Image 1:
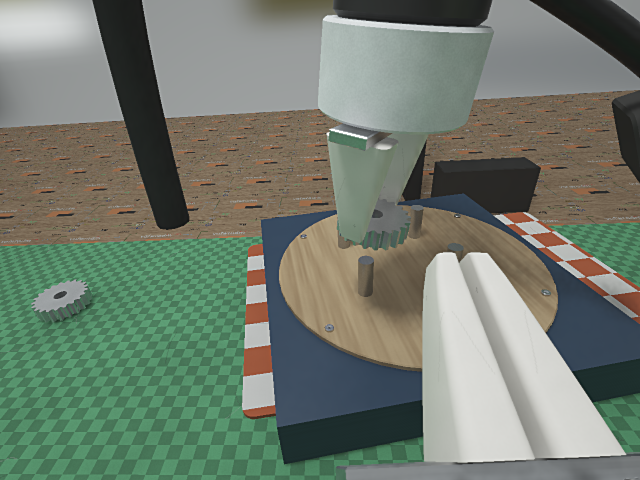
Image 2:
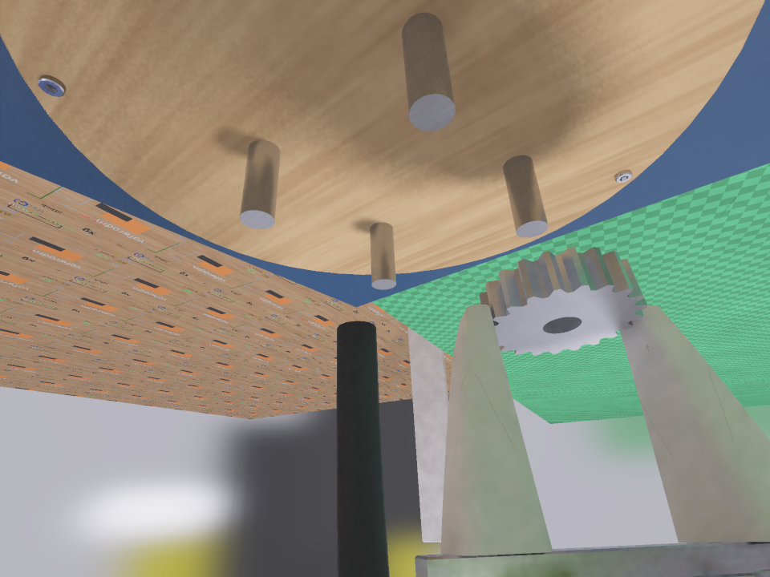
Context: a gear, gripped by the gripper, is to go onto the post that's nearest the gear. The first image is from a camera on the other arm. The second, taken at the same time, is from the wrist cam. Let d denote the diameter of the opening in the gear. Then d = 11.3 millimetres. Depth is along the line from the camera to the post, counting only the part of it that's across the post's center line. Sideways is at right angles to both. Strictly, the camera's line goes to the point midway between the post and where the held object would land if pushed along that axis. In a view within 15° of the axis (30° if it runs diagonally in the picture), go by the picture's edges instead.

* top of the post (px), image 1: (366, 260)
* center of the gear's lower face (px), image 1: (371, 229)
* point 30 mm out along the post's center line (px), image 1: (366, 222)
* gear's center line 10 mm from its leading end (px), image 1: (373, 216)
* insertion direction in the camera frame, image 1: [0.06, 0.85, 0.52]
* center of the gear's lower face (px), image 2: (551, 291)
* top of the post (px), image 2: (532, 229)
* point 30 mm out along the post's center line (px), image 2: (549, 307)
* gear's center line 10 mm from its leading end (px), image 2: (559, 318)
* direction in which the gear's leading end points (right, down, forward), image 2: [-0.04, -0.85, 0.53]
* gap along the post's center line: 26 mm
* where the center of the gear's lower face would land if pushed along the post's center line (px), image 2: (536, 224)
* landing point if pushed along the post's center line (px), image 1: (370, 261)
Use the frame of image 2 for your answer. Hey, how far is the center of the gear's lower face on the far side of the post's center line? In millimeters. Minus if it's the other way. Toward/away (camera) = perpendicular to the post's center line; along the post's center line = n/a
-3
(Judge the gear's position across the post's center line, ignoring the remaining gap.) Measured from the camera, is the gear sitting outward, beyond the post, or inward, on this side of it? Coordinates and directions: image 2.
Inward
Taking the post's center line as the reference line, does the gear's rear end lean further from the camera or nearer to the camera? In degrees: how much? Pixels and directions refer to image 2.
7 deg nearer
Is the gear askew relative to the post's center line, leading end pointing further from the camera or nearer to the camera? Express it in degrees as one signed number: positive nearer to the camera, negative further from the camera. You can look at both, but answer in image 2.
-7
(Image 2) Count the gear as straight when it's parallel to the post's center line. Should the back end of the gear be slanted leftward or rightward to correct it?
It should be slanted leftward.
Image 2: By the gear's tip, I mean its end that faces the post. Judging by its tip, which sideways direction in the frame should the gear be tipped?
Right
